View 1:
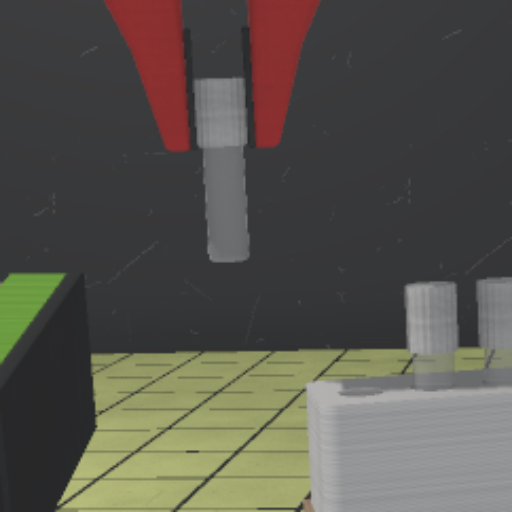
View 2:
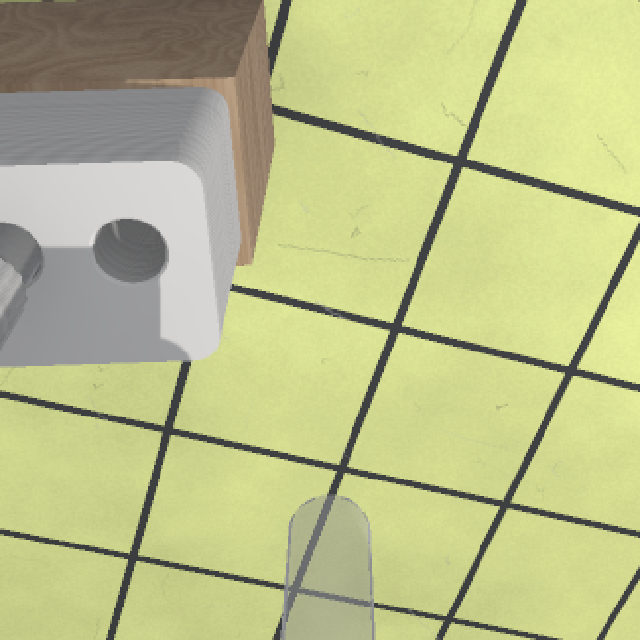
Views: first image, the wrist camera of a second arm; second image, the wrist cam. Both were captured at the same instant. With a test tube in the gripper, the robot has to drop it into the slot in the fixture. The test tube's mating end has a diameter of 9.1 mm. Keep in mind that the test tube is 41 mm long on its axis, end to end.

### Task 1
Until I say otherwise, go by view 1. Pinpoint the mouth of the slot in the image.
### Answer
(361, 391)
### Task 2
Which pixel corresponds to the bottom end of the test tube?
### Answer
(229, 259)
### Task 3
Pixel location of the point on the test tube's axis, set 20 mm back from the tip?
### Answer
(224, 171)
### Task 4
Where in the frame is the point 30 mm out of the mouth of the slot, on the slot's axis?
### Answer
(355, 256)
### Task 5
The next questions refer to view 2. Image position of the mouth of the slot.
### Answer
(129, 252)
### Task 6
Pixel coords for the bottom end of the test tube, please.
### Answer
(329, 524)
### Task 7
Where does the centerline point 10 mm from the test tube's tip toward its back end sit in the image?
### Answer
(328, 596)
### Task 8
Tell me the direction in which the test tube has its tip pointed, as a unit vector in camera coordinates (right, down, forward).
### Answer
[-0.04, -0.36, 0.93]
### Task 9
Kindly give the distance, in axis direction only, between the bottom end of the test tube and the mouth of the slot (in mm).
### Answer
29
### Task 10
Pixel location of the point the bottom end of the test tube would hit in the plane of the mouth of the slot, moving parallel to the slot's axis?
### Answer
(333, 363)
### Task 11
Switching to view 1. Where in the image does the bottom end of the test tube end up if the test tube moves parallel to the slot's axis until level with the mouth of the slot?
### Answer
(236, 385)
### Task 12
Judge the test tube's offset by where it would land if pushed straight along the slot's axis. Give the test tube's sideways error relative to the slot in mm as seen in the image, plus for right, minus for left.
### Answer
-28 mm
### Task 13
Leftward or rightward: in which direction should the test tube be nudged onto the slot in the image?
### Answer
Rightward
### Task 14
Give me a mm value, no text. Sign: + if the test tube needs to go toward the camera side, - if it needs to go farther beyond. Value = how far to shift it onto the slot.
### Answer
16
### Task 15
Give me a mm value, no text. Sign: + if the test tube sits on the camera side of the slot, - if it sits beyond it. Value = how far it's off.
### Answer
-16
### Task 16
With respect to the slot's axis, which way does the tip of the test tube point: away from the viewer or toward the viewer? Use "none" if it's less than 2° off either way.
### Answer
away
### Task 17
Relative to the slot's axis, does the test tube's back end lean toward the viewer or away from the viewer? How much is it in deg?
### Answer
4° toward
